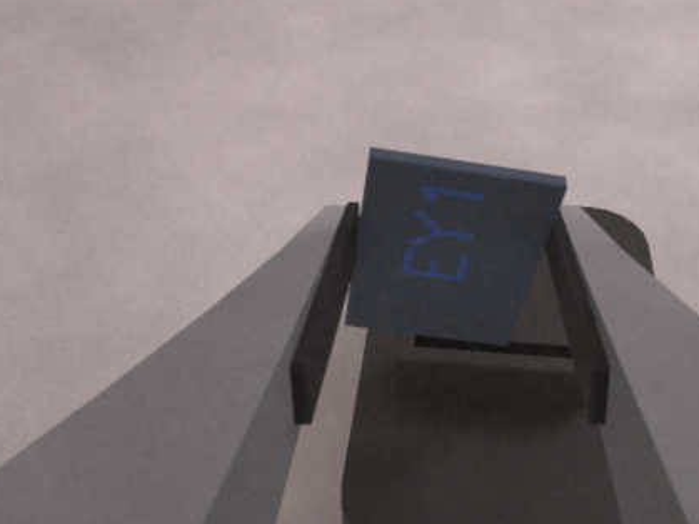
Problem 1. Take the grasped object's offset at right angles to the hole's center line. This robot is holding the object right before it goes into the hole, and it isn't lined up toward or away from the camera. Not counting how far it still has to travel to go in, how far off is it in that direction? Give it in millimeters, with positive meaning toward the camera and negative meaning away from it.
+4 mm
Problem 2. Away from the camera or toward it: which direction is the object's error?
Toward the camera.
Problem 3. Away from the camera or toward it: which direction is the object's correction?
Away from the camera.
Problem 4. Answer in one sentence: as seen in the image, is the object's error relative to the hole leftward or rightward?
Its error is leftward.
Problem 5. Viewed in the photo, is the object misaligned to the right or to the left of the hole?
Left
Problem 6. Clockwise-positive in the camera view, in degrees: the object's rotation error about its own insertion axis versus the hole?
-2°
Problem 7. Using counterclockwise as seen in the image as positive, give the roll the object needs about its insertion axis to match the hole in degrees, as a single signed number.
-2
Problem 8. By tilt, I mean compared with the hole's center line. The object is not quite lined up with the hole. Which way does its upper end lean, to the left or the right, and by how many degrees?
To the right, 7°
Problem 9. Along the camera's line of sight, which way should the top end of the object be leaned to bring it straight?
Away from the camera
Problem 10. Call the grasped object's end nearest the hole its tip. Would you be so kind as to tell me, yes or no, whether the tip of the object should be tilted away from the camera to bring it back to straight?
No
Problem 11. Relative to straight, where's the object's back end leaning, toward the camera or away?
It's leaning toward the camera.
